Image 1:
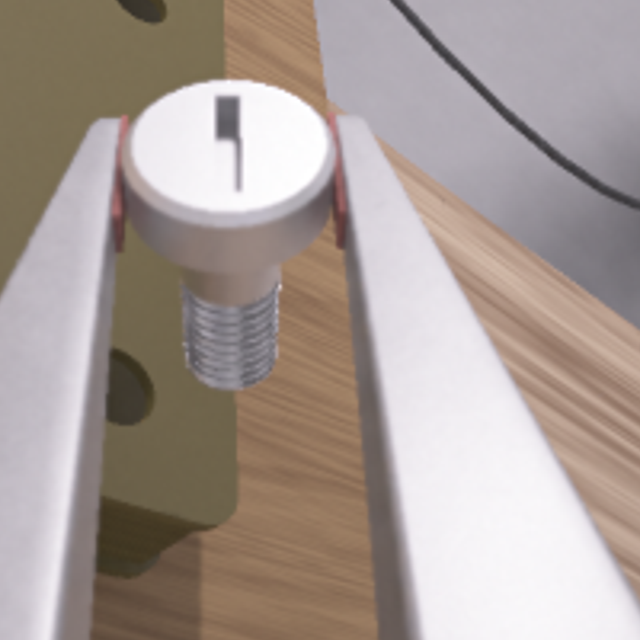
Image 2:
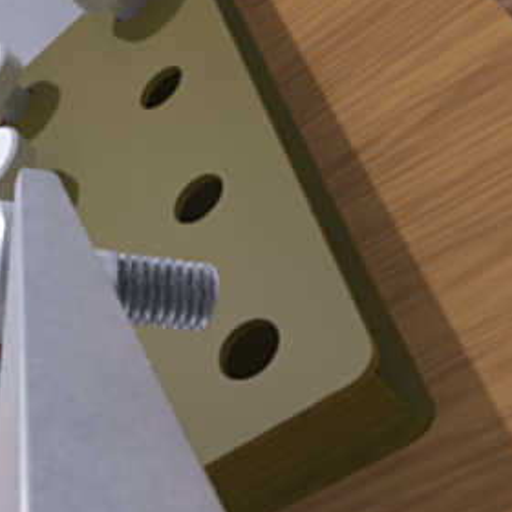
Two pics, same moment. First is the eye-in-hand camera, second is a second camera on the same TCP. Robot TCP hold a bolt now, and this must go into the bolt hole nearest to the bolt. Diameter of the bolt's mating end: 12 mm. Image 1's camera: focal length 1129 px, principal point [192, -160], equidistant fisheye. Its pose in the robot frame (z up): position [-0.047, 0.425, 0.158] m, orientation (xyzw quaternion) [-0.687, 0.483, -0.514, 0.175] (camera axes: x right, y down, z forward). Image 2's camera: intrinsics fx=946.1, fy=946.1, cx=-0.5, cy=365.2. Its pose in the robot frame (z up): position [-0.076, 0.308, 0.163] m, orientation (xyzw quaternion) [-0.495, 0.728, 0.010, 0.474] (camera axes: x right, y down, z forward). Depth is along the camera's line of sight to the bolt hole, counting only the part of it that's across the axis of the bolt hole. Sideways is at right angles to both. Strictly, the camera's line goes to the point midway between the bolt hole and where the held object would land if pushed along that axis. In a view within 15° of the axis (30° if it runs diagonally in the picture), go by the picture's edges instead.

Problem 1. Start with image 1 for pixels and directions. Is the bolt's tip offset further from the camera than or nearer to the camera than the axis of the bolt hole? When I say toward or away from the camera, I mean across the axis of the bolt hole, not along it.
nearer

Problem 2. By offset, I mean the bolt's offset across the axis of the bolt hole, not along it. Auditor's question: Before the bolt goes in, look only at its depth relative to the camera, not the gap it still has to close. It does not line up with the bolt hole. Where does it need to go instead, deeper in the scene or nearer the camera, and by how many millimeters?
Deeper in the scene, 2 mm

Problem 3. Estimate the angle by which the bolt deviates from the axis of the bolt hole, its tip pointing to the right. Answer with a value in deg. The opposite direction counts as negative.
28

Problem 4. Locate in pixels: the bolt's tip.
[231, 356]

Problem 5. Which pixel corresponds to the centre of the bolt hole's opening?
[115, 385]

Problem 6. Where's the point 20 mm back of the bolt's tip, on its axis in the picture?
[229, 256]

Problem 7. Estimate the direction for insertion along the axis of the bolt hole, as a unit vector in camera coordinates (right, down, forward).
[-0.54, 0.74, 0.41]

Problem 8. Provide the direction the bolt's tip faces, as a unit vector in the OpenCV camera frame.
[0.03, 0.89, 0.46]

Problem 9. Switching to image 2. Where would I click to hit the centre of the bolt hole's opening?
[248, 349]

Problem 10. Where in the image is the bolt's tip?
[206, 298]

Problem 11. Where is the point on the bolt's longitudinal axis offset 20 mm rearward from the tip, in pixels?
[91, 284]

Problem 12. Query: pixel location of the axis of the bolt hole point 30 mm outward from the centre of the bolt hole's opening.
[150, 267]

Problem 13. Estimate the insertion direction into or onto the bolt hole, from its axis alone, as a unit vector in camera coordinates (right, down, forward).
[0.70, 0.45, 0.55]

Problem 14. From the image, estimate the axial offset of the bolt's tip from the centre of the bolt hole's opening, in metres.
0.022

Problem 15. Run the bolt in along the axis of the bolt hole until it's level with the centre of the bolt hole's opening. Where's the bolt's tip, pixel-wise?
[278, 359]

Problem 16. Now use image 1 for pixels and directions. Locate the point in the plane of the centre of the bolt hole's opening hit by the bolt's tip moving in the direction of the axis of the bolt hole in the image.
[142, 429]
